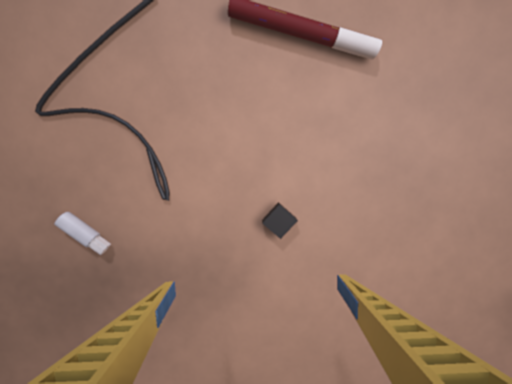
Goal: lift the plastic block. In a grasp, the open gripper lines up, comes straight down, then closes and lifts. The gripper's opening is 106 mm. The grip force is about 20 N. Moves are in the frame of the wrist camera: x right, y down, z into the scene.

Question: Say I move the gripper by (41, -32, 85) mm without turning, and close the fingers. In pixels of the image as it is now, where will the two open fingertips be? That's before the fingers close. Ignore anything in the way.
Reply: (244, 222) and (348, 218)

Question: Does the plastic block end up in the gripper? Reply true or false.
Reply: true
